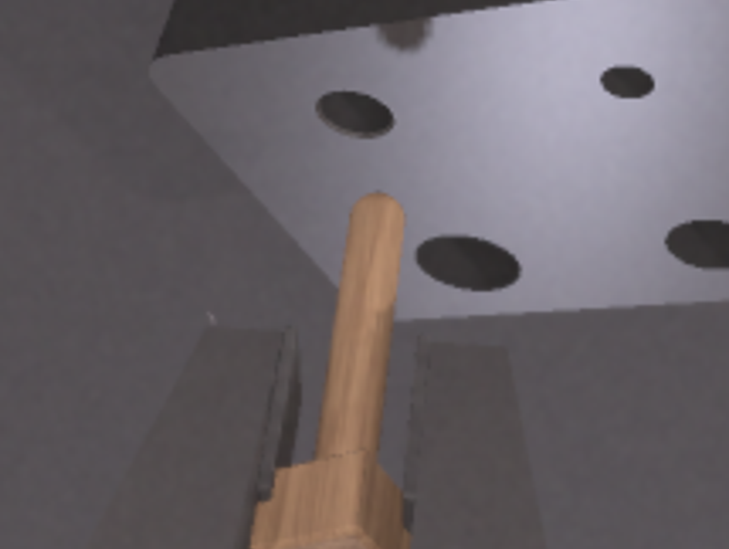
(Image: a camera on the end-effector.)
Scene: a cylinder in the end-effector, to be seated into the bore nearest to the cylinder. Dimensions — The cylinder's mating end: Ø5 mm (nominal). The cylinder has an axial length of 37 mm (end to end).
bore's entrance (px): (354, 115)
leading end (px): (379, 200)
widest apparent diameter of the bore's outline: 73 px
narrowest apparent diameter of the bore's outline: 40 px
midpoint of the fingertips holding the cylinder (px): (358, 367)
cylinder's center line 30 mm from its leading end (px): (342, 484)
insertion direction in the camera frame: [0.15, -0.81, 0.57]
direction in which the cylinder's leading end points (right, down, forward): [0.03, -0.70, 0.71]

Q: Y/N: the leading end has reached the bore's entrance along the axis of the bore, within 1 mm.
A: no
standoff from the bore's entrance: 9 mm
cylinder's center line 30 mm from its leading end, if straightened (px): (304, 513)
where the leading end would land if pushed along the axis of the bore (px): (399, 117)

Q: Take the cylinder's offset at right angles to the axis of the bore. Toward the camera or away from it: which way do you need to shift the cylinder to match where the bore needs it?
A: Away

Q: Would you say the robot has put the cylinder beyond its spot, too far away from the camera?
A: No

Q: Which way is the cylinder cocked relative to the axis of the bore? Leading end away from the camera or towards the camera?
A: away

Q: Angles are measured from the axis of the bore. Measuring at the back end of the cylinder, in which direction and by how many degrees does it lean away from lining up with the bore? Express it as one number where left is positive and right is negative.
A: -4°

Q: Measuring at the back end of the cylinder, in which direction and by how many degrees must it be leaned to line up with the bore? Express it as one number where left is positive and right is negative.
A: +4°
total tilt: 13°
